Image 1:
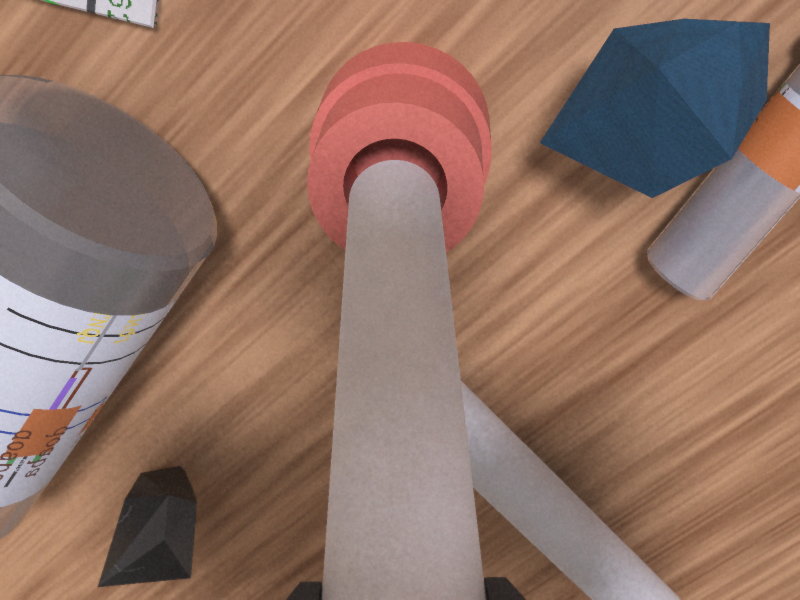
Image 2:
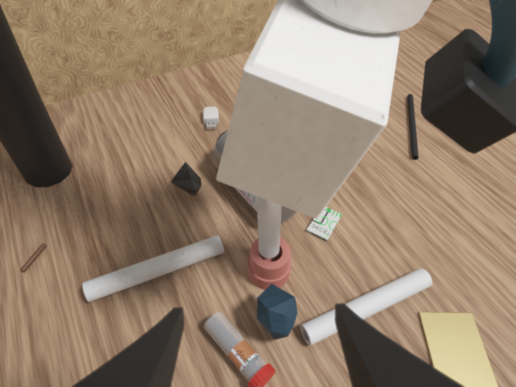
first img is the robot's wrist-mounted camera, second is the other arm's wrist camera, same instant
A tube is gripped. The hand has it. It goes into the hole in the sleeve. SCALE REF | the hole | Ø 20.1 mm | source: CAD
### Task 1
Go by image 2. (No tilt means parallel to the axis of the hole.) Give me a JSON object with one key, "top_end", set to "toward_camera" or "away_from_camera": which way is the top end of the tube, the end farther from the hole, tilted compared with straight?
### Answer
{"top_end": "toward_camera"}

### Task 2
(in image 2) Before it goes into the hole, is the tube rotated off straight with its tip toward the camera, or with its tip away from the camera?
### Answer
It's rotated with its tip away from the camera.

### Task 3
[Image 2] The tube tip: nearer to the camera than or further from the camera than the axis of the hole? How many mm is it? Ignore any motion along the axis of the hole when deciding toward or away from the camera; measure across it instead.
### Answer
0 mm
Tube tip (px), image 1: (394,202)
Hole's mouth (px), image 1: (395,188)
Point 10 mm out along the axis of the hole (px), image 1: (392,209)
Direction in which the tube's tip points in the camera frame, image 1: [-0.01, -0.52, 0.86]
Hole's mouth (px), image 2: (270,251)
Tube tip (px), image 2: (269,248)
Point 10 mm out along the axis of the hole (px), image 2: (271,245)
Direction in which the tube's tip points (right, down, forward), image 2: [0.02, 0.60, 0.80]
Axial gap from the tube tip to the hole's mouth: 3 mm
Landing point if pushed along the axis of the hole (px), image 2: (268,251)
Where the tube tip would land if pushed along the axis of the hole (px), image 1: (395,195)
